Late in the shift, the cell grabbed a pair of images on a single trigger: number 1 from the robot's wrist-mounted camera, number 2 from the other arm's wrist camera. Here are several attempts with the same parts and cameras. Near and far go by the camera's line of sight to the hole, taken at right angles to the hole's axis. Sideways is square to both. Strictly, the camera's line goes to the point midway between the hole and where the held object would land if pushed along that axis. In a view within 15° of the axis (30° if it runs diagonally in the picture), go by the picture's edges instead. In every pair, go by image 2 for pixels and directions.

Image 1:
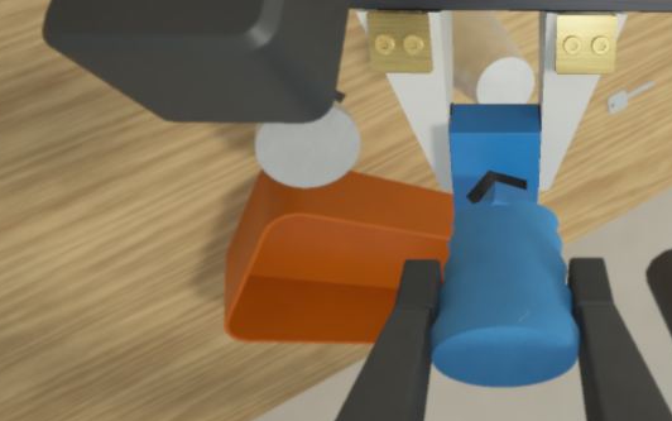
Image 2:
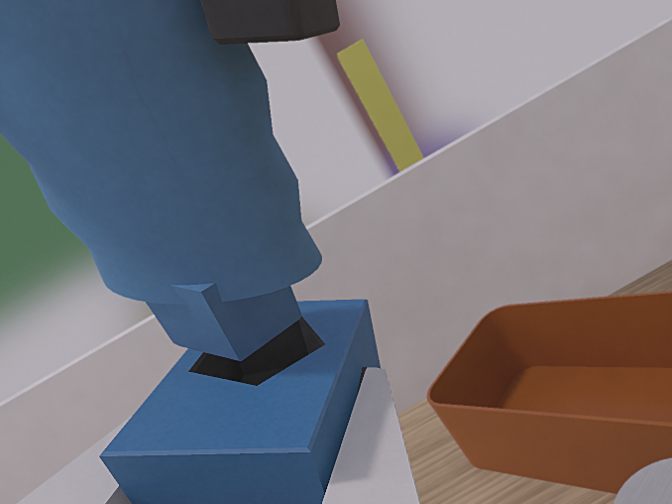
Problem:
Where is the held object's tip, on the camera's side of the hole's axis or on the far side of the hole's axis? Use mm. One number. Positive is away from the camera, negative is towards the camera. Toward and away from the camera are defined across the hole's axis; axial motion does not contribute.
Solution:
2
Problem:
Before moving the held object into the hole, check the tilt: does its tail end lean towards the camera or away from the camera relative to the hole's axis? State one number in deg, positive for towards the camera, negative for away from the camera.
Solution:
9
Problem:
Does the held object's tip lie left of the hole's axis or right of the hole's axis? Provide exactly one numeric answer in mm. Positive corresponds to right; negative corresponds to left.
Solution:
-1
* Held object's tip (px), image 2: [241, 320]
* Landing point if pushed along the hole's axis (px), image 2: [250, 343]

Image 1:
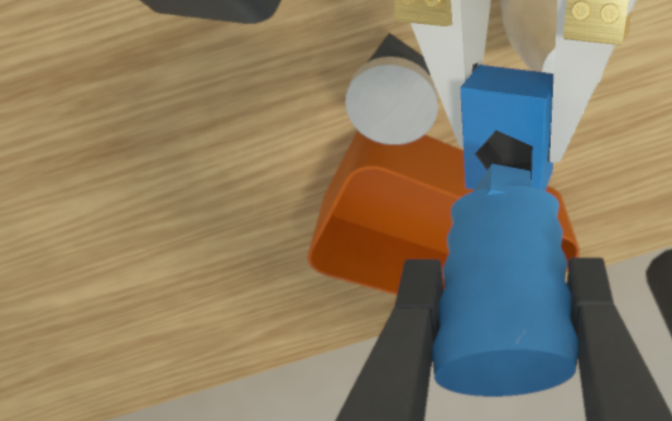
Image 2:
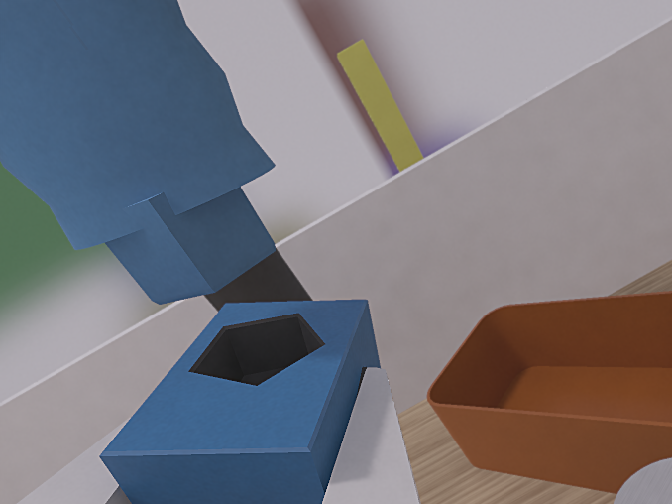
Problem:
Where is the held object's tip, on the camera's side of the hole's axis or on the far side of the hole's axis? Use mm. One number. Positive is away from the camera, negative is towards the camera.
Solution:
4
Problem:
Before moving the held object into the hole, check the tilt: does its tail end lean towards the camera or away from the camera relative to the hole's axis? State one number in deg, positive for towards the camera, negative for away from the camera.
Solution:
-9
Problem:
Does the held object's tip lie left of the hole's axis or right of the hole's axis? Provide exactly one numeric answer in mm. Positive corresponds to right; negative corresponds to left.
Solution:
-2
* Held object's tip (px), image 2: [219, 271]
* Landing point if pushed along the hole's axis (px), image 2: [245, 339]

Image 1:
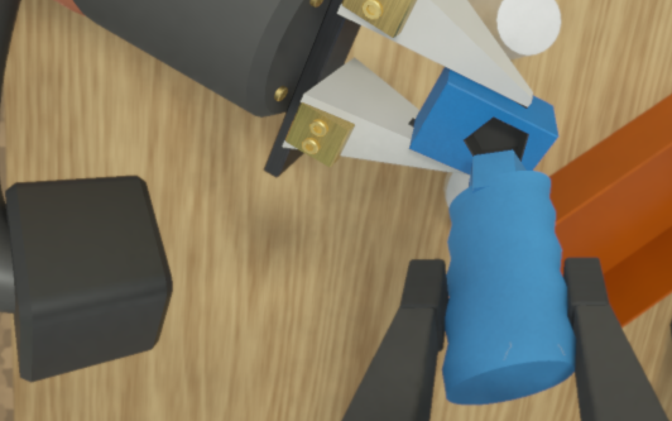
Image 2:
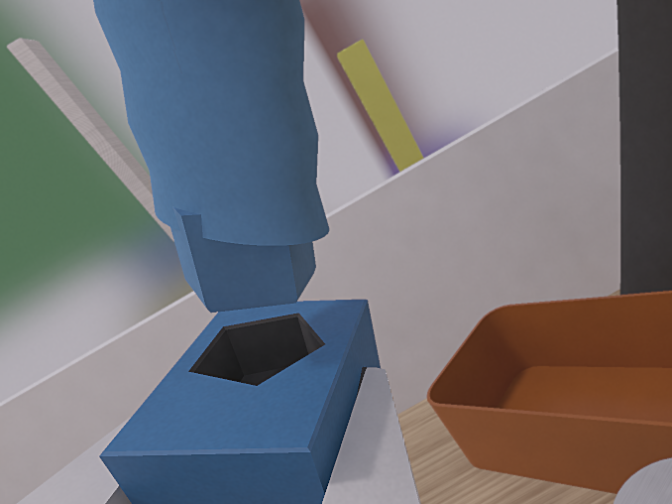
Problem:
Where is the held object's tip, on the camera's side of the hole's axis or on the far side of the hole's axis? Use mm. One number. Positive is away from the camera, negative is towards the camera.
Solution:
0
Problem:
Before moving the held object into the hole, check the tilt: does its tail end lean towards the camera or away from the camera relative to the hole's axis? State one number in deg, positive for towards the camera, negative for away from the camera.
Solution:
-2
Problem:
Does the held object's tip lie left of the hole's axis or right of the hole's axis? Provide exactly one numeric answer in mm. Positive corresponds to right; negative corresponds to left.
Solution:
2
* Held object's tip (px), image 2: [254, 286]
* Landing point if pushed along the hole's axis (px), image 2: [273, 342]

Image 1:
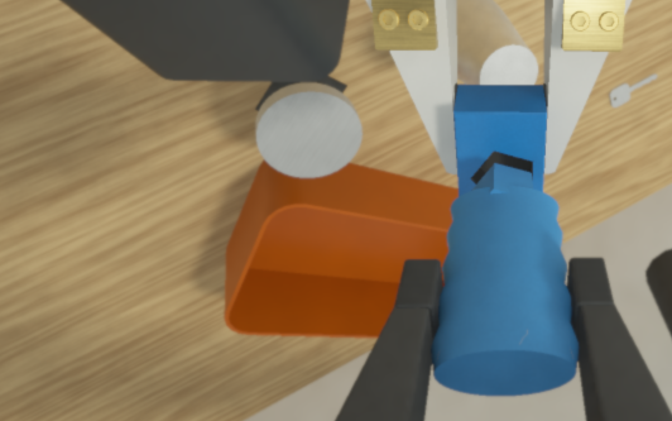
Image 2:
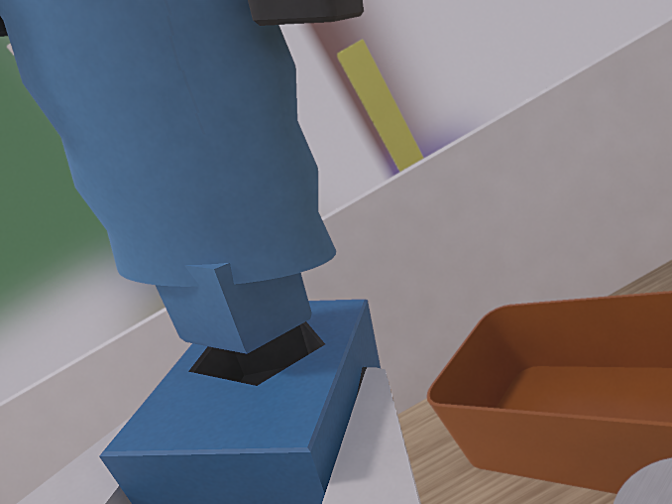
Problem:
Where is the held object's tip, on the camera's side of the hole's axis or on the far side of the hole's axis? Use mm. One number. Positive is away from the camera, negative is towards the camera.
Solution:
0
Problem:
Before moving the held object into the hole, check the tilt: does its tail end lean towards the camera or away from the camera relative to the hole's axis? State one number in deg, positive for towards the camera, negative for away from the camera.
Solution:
0
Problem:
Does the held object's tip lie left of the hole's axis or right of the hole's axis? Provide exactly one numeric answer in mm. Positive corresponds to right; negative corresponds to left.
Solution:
0
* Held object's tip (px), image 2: [250, 320]
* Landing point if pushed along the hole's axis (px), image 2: [259, 346]

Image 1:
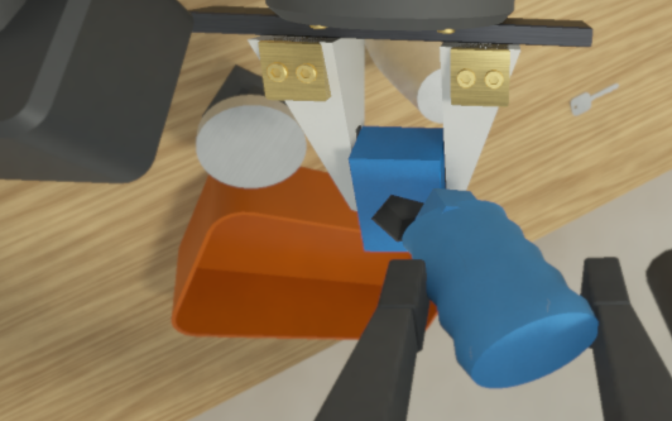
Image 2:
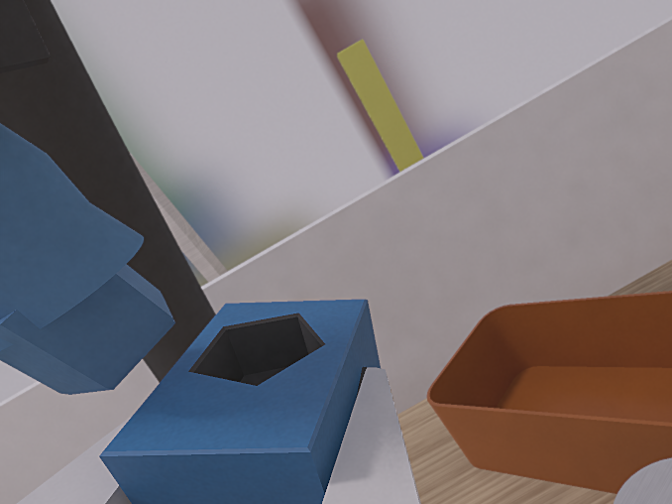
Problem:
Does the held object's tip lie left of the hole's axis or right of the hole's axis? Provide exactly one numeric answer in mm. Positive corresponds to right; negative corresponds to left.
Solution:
-17
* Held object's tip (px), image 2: [126, 346]
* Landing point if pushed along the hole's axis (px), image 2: [145, 382]

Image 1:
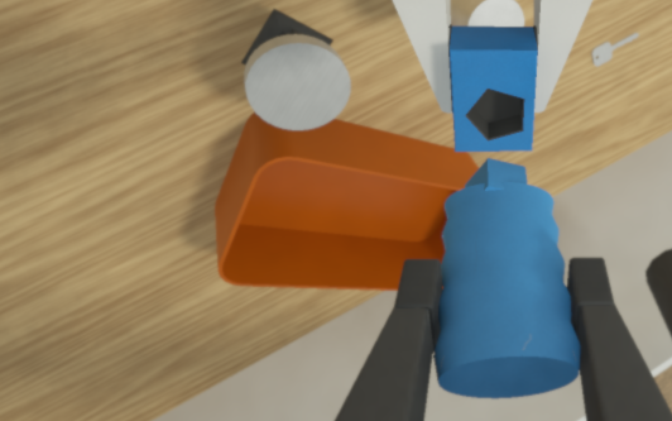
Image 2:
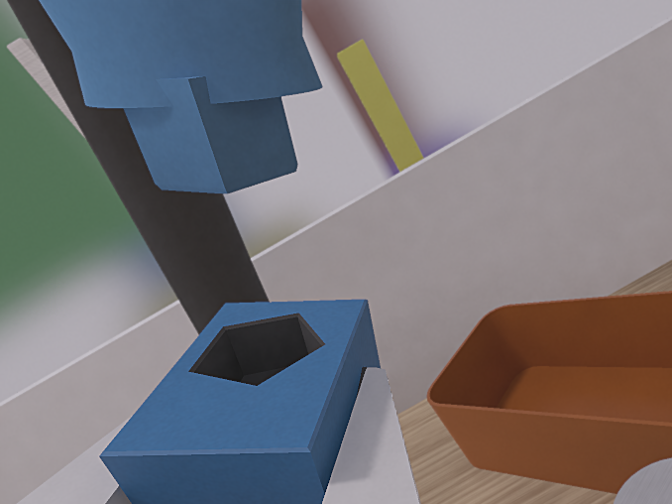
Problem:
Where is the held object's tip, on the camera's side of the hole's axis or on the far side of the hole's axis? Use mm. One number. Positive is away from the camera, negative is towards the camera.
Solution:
7
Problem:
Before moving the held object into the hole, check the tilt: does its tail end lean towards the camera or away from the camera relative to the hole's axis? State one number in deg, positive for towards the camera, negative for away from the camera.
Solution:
0
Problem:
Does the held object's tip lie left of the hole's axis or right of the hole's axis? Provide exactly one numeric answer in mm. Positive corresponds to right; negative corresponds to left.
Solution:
4
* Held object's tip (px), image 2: [232, 175]
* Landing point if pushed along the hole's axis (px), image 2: [278, 320]
